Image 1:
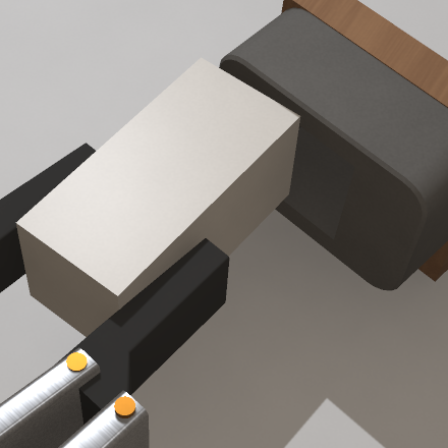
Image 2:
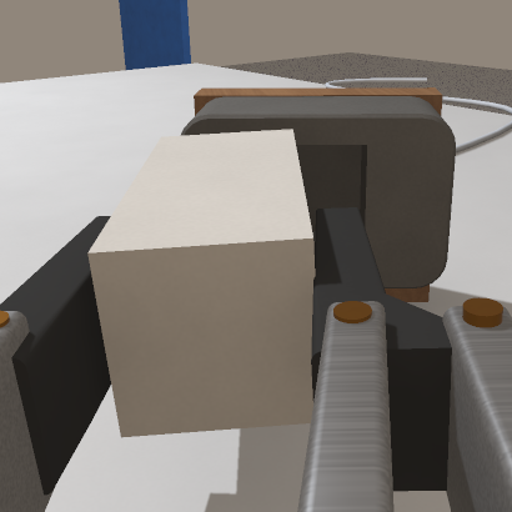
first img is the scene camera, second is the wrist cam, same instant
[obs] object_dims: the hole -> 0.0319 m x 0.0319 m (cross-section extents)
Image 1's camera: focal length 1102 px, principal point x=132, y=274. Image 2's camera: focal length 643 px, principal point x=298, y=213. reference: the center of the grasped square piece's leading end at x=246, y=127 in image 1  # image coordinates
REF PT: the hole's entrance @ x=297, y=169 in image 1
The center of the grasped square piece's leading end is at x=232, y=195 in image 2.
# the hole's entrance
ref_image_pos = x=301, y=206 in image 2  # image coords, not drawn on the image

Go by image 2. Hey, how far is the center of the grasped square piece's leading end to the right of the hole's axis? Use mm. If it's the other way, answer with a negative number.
-17.4
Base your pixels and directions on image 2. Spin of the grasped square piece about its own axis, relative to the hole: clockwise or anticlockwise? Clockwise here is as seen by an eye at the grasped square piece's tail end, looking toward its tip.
Anticlockwise
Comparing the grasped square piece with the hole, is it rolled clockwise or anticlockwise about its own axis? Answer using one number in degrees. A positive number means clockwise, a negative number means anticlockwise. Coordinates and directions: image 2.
-2
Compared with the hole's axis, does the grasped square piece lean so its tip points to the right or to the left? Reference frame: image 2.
Left
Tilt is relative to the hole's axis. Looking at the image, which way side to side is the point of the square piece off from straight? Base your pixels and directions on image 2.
Left
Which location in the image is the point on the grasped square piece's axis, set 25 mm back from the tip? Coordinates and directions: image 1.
x=185, y=185
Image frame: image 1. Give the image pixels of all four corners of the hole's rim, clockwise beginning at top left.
x=258, y=95, x=355, y=167, x=333, y=240, x=246, y=171
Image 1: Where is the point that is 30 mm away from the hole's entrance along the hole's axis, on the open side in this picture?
x=217, y=235
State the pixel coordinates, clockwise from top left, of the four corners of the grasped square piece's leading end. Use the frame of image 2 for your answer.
x=161, y=136, x=292, y=128, x=299, y=249, x=176, y=257
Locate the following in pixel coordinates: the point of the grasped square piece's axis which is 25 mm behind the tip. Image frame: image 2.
x=227, y=233
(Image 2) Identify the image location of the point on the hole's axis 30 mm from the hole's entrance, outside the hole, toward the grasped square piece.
x=297, y=255
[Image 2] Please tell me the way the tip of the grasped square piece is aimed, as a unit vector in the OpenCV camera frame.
[-0.05, -0.35, 0.94]
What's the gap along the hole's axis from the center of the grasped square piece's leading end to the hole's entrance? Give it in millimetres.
1.7 mm
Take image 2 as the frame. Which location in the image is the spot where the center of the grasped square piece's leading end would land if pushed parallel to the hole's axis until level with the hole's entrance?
x=233, y=192
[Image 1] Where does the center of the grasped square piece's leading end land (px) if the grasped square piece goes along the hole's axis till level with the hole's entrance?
x=250, y=124
